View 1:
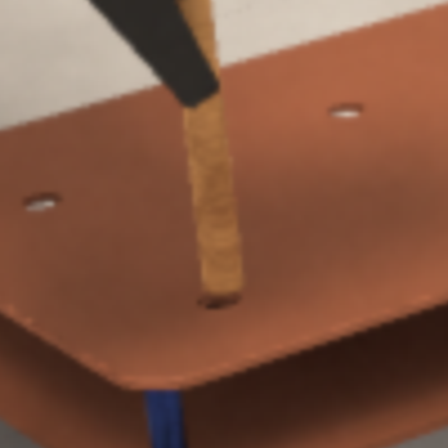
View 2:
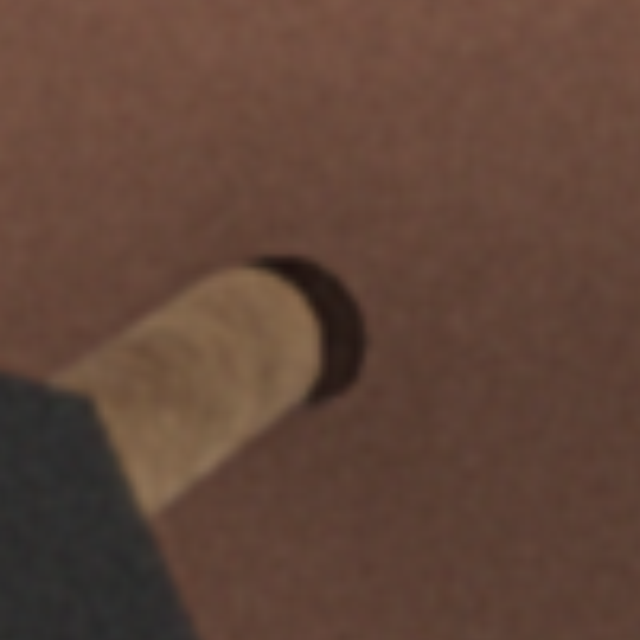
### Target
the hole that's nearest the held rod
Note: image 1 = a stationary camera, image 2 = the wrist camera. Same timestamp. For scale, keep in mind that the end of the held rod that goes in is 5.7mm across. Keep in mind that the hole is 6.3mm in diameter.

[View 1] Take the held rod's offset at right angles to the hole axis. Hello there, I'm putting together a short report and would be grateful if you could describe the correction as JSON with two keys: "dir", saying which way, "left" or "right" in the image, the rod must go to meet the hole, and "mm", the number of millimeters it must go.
{"dir": "left", "mm": 1}
